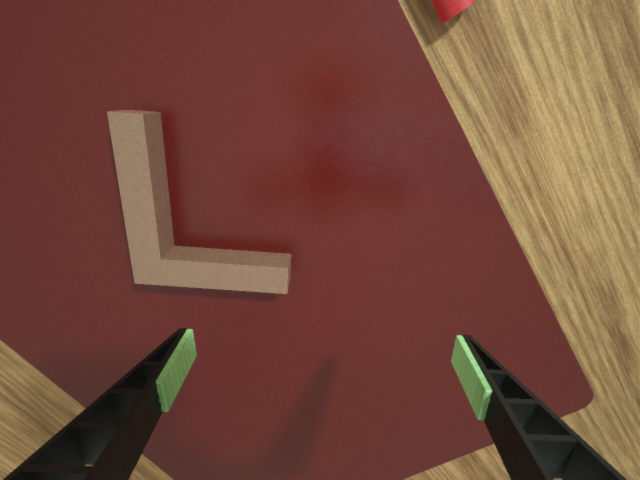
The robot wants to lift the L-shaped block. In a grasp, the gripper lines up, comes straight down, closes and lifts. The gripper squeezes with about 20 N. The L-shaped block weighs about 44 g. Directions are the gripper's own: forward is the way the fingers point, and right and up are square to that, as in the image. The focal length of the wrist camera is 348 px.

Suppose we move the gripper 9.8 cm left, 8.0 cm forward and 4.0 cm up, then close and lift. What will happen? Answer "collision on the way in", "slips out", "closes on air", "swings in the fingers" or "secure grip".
secure grip
